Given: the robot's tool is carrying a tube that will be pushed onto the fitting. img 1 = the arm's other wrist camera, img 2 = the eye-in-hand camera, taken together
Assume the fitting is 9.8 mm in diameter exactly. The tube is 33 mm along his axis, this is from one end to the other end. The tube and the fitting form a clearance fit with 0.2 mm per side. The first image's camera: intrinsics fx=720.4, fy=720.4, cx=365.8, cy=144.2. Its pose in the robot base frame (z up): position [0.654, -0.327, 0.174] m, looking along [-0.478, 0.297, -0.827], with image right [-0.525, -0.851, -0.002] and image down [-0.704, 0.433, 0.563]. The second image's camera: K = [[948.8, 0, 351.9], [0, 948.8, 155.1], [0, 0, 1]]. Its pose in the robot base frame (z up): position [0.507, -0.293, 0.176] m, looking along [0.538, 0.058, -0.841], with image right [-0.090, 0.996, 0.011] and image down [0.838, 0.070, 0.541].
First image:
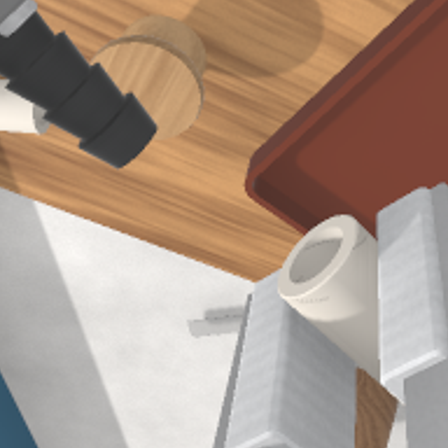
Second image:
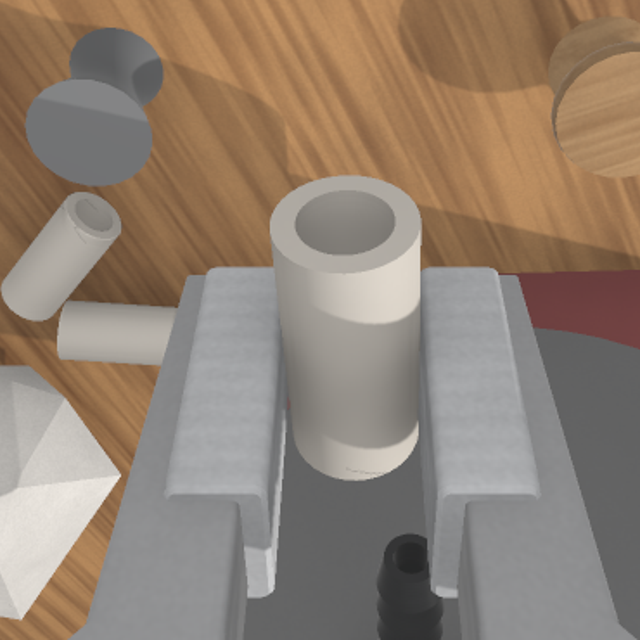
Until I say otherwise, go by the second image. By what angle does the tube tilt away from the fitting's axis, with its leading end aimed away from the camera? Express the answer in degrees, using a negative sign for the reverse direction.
3

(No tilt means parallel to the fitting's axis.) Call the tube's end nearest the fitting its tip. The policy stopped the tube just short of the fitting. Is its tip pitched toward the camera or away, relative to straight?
Its tip is pitched away from the camera.

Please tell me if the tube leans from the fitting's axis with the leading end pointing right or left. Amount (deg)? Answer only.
1° right

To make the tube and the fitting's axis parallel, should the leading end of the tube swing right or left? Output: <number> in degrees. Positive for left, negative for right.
1

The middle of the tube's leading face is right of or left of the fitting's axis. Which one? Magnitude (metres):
0.007 m left

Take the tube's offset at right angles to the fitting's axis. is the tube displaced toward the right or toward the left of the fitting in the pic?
toward the left

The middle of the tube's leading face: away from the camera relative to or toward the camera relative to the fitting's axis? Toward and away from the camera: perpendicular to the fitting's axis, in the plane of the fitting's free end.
Toward

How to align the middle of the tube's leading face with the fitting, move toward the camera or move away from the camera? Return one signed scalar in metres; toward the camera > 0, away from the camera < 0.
-0.002
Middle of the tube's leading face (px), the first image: [315, 254]
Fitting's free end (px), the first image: [136, 146]
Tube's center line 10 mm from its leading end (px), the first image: [359, 295]
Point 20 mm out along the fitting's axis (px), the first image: [241, 236]
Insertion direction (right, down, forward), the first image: [-0.62, -0.65, -0.44]
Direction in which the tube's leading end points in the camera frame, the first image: [-0.63, -0.68, -0.39]
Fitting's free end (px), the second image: [411, 557]
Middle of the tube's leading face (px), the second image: [356, 427]
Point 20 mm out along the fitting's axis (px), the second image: [412, 461]
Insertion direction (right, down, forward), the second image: [0.02, 0.84, 0.54]
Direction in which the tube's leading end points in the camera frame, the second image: [0.04, 0.81, 0.59]
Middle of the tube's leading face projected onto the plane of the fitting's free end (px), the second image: [360, 568]
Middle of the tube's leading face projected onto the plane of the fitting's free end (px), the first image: [171, 124]

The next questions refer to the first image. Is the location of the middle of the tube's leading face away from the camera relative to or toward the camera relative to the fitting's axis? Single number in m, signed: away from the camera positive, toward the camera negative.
-0.005

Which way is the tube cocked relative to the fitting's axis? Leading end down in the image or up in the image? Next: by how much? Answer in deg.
1° up
